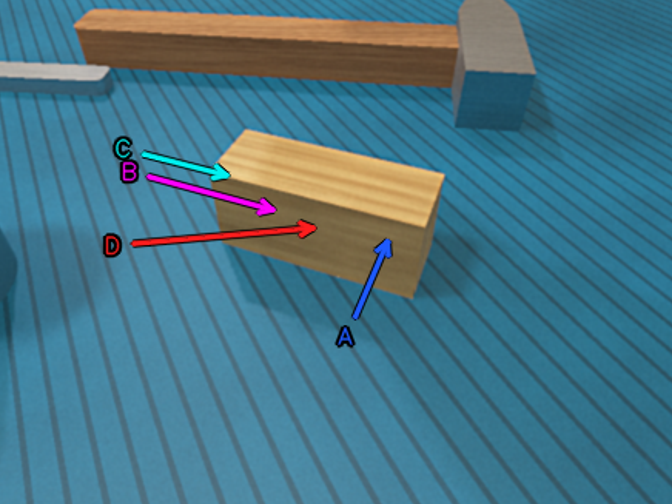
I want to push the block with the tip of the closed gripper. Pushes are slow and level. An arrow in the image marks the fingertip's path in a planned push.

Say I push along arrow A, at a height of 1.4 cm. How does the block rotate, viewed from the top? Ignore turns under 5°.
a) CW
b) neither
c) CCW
c

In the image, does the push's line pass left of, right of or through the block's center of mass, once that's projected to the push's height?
Right of it

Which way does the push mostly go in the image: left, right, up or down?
up
